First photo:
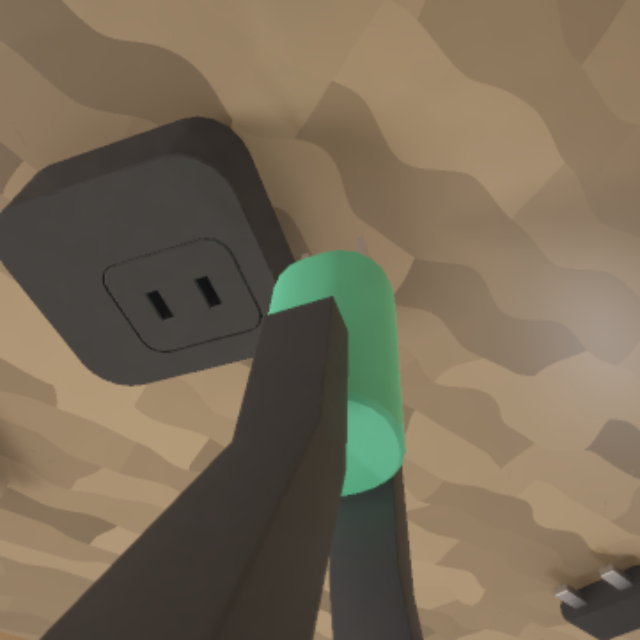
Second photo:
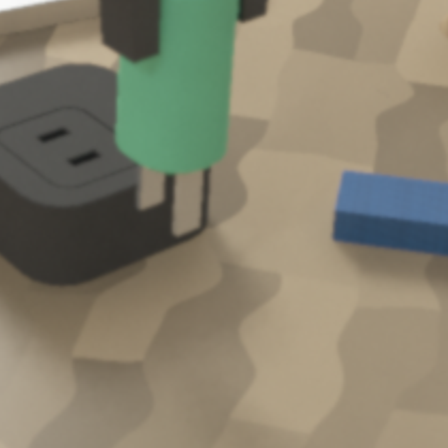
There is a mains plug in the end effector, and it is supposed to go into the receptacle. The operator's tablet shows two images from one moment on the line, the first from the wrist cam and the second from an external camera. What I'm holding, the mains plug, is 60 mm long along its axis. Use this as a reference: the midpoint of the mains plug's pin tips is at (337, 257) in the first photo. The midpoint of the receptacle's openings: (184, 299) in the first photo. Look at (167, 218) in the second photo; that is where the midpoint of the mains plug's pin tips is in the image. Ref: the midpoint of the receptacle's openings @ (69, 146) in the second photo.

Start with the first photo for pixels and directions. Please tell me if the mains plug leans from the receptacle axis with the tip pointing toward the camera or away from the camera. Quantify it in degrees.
1.2 degrees away

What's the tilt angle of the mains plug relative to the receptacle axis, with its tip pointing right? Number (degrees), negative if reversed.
+0.8

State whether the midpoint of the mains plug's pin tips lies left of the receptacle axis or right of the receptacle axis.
right

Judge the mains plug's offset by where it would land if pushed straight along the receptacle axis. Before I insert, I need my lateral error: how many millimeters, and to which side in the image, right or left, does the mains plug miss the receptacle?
31.2 mm, right

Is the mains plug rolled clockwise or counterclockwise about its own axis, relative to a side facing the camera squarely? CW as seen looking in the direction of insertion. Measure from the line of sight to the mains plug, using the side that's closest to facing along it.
counterclockwise

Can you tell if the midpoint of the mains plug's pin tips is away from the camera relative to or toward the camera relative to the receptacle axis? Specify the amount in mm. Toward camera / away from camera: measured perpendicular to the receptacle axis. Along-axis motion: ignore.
21.1 mm toward

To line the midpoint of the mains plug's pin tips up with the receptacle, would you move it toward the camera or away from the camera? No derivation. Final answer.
away

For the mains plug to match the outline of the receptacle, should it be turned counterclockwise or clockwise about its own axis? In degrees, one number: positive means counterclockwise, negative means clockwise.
-1.8

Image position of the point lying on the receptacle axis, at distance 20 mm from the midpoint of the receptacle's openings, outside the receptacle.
(164, 352)

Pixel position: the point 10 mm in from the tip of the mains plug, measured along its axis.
(335, 280)

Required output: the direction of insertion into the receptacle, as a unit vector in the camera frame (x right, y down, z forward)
[0.00, -0.71, 0.71]

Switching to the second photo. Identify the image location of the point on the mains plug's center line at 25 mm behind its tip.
(173, 118)

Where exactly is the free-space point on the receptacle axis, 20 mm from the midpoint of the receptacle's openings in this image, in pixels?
(69, 71)

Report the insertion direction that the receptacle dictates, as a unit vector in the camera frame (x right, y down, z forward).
[-0.03, 0.87, 0.49]

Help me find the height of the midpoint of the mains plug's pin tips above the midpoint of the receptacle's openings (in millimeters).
0.2

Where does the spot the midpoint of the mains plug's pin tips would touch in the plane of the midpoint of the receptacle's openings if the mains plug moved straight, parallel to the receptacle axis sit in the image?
(167, 219)

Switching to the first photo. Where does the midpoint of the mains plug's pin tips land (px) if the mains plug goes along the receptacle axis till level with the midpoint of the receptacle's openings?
(337, 256)

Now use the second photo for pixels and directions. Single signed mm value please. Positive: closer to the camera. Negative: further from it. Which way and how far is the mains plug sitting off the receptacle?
30.2

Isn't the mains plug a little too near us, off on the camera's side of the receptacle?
Yes
